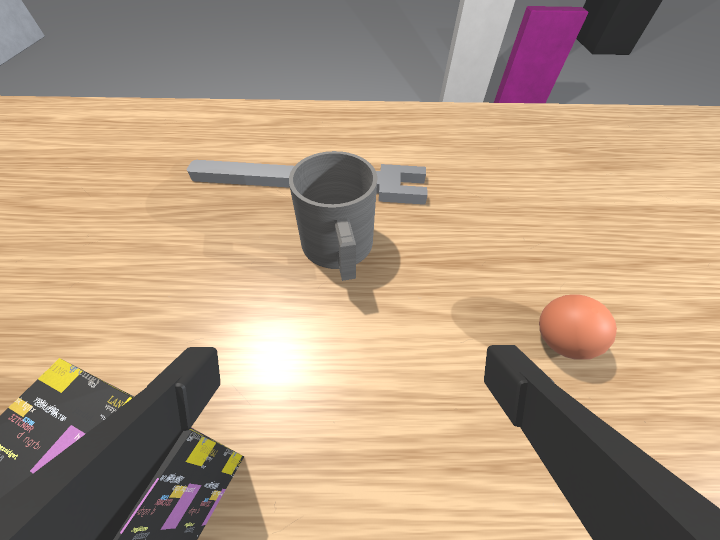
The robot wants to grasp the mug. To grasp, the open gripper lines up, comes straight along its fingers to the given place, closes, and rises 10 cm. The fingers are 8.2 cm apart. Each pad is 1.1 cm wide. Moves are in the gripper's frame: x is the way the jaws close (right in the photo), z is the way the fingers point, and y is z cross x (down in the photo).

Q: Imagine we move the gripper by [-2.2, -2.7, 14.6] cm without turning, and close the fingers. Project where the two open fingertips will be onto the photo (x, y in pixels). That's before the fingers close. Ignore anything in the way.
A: [266, 227] and [379, 227]

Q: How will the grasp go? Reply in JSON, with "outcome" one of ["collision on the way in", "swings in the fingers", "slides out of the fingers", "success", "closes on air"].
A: {"outcome": "closes on air"}

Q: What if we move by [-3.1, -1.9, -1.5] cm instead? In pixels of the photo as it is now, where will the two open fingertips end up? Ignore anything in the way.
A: [62, 331] and [394, 329]

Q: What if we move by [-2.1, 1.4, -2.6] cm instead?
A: [92, 477] and [434, 472]
